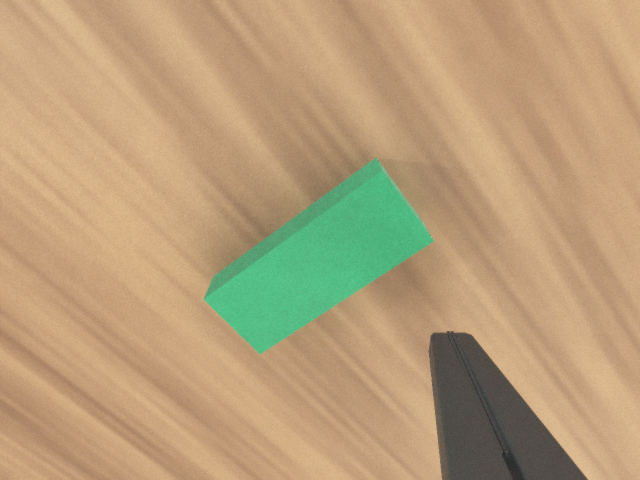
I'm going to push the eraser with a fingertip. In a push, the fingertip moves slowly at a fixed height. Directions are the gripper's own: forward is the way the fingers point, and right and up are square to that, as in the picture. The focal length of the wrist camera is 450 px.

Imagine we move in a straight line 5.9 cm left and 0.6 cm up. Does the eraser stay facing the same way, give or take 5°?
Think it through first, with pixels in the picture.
The push goes from (448, 339) to (222, 320).
In the picture, it goes mostly left.
The center of mass is at (315, 260).
The push's line passes below the center of mass.
Pushing left, below the center of mass, turns it clockwise.
Answer: No.

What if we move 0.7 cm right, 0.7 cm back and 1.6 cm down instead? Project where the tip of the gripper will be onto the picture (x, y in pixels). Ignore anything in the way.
(473, 404)
